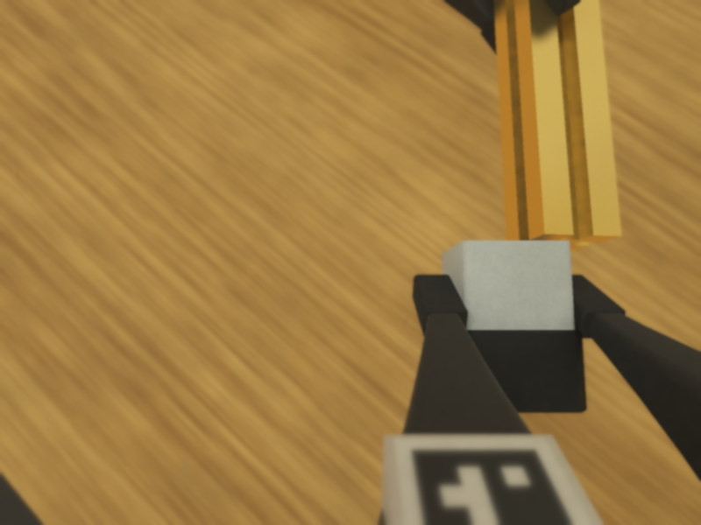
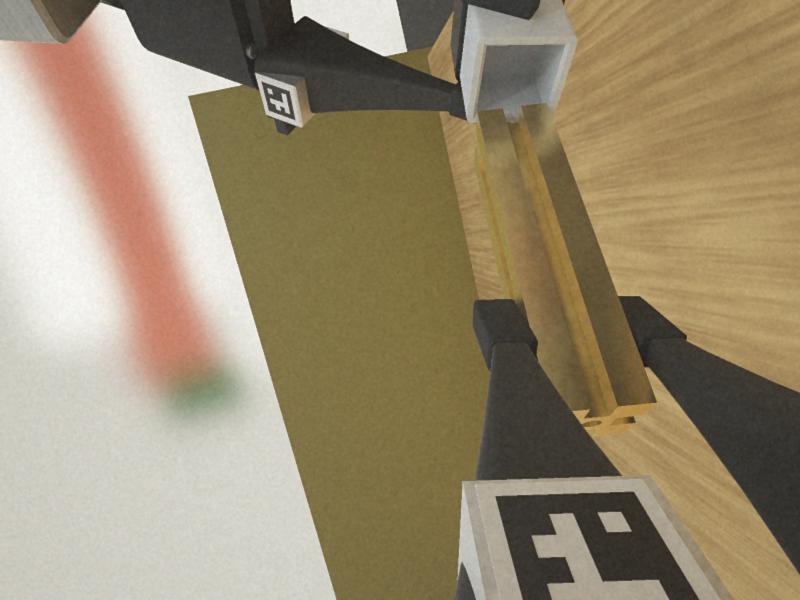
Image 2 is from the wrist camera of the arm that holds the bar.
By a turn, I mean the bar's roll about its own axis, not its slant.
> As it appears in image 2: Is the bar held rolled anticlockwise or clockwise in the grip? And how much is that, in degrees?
Anticlockwise, 5°

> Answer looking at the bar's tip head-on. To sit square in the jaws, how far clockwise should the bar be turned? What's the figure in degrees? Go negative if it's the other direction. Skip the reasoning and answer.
-5

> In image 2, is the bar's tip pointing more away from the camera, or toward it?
Away

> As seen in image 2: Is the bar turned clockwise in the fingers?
No

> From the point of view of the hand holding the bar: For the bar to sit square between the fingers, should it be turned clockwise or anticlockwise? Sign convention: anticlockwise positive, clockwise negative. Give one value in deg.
-5
